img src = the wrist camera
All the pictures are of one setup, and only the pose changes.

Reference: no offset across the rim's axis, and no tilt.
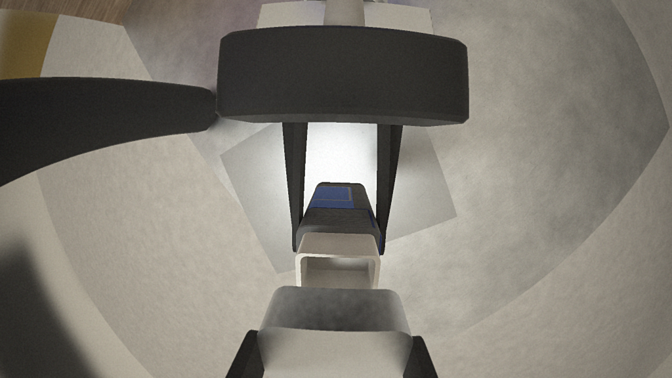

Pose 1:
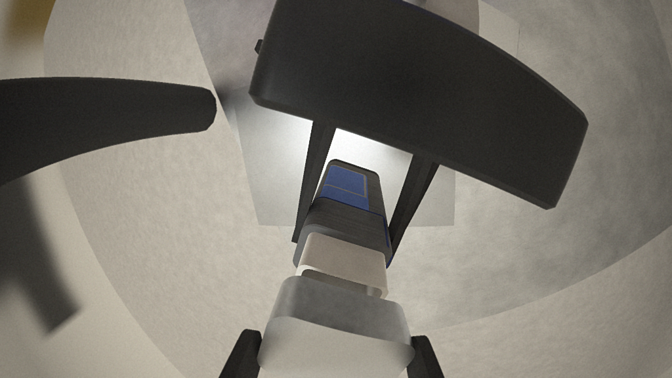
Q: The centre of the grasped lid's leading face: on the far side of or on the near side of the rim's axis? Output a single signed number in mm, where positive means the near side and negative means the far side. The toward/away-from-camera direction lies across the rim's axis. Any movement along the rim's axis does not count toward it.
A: 3

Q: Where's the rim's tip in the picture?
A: (337, 295)

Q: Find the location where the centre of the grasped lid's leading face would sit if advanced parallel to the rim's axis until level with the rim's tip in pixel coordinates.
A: (339, 290)

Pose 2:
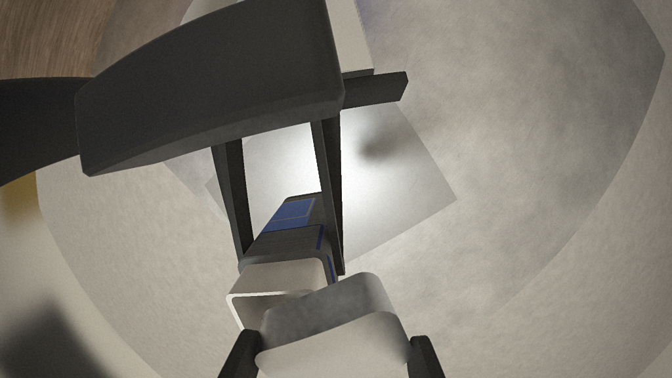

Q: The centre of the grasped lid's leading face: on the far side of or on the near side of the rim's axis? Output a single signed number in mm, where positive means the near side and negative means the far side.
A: 8

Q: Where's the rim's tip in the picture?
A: (275, 315)

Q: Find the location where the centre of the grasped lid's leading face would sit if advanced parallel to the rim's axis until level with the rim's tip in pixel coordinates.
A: (331, 310)

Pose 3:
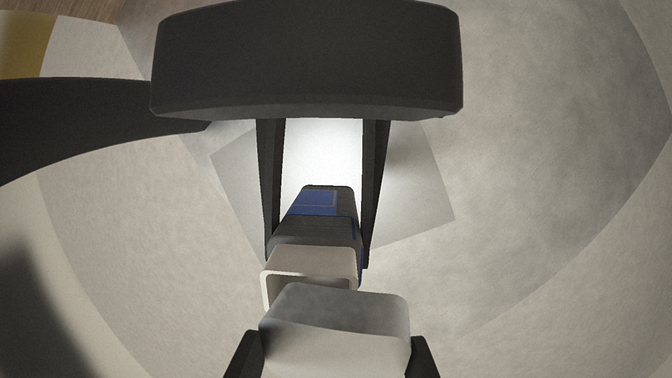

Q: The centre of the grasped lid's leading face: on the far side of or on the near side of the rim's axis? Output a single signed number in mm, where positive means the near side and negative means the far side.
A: 0

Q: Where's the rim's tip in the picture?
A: (308, 297)

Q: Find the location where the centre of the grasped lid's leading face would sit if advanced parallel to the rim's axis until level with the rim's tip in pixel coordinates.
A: (342, 302)
